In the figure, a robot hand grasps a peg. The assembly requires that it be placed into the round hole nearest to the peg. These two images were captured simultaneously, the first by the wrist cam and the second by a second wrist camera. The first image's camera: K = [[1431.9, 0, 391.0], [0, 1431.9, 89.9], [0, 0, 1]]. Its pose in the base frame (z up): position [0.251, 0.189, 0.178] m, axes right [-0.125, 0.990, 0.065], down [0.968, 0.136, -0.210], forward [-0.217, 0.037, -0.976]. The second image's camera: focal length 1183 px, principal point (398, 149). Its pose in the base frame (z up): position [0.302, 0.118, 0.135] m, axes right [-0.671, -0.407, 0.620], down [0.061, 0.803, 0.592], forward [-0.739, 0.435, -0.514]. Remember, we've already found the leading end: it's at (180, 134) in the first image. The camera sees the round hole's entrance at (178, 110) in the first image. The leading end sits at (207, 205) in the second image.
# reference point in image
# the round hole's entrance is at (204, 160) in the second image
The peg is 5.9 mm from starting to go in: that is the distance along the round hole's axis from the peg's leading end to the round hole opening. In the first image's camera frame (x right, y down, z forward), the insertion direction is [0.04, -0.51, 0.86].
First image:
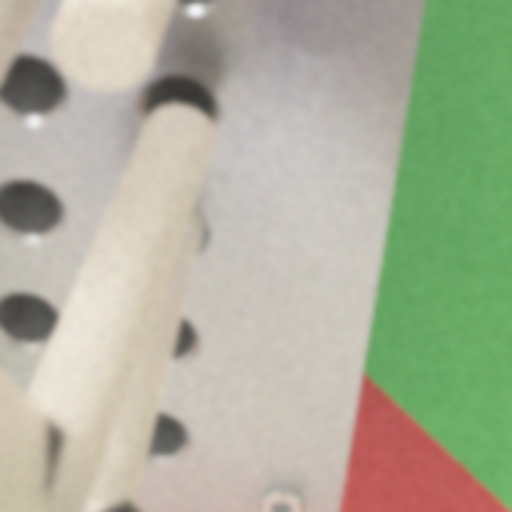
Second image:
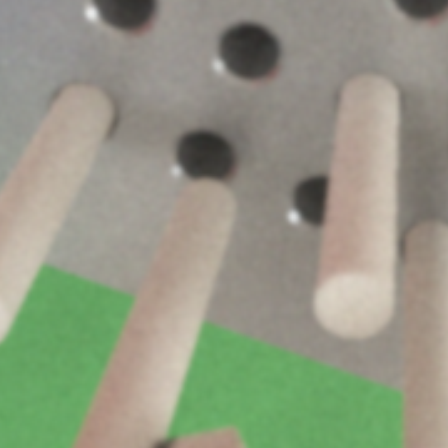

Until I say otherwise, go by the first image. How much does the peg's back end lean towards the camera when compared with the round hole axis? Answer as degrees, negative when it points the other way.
-3
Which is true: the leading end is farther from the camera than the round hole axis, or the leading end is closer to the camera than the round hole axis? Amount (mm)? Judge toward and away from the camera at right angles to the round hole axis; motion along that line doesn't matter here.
1.8 mm closer
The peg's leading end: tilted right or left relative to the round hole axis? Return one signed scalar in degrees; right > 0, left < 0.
3
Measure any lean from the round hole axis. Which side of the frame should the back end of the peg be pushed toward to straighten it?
Right
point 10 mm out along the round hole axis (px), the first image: (156, 181)
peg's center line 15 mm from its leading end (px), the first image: (131, 259)
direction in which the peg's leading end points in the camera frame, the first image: [0.10, -0.54, 0.84]
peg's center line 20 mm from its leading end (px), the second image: (164, 322)
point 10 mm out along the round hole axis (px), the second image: (186, 213)
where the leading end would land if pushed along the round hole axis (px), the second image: (216, 174)
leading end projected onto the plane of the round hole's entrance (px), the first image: (192, 94)
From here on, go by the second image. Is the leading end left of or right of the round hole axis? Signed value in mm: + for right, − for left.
1.6
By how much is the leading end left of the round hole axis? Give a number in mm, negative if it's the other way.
-1.6
